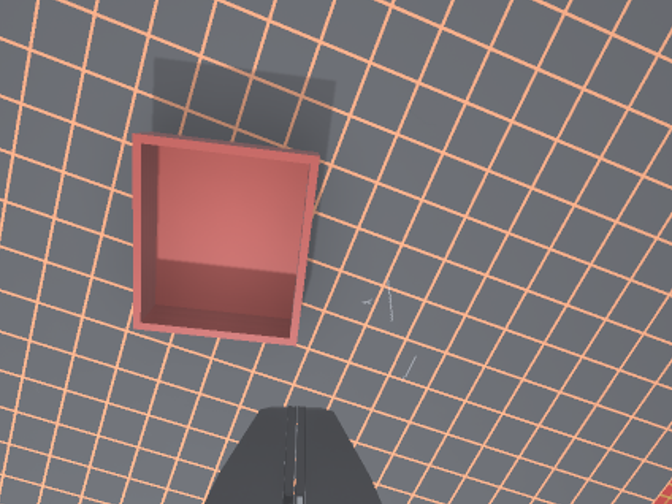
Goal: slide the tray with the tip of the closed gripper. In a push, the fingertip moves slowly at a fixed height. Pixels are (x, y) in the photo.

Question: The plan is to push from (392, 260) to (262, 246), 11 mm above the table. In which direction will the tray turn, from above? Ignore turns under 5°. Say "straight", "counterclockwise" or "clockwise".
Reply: straight

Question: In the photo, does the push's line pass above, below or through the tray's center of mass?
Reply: Through it
